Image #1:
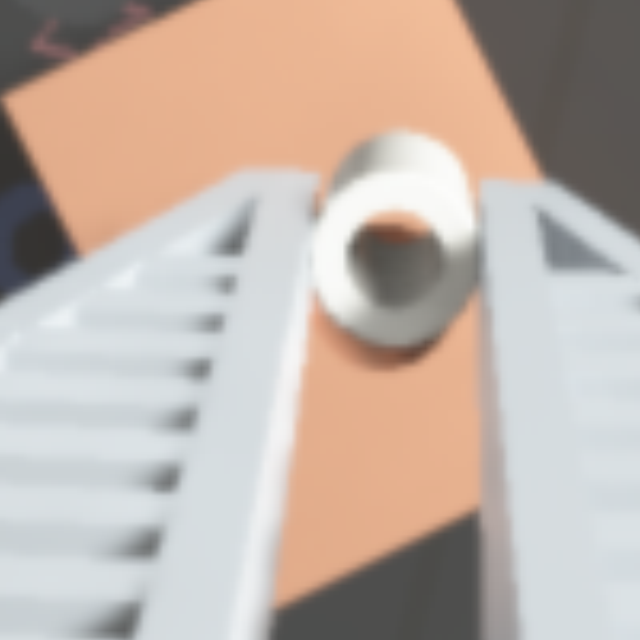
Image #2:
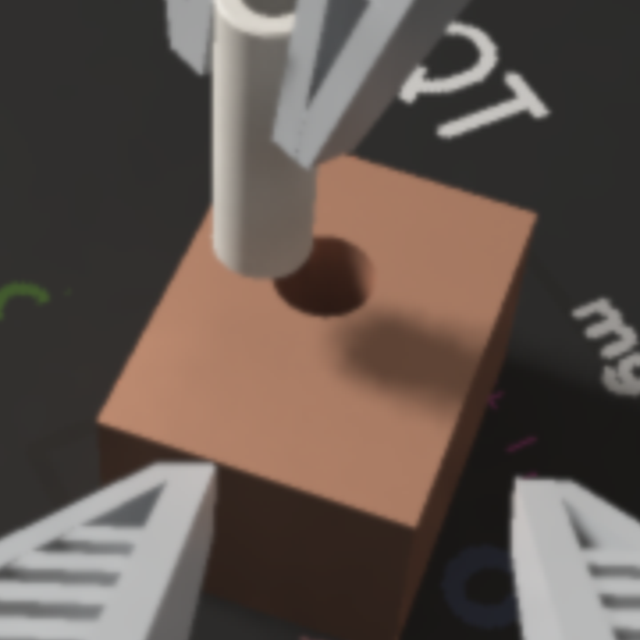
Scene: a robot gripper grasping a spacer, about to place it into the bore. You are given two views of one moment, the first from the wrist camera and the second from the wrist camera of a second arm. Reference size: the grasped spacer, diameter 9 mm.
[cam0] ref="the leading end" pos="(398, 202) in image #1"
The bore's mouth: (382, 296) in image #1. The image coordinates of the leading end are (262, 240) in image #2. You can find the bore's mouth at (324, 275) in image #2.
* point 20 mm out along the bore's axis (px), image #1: (378, 344)
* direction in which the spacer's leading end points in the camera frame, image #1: [-0.01, 0.01, 1.00]
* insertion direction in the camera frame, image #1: [-0.01, 0.00, 1.00]
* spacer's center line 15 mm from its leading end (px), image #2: (267, 127)
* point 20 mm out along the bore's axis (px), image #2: (337, 134)
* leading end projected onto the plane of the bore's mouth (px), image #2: (259, 309)
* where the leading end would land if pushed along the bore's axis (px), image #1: (399, 186)
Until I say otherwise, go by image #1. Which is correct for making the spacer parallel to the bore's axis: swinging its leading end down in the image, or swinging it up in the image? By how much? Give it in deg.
0°
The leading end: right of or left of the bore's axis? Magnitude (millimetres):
1 mm right
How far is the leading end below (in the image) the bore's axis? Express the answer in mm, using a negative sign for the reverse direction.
-7
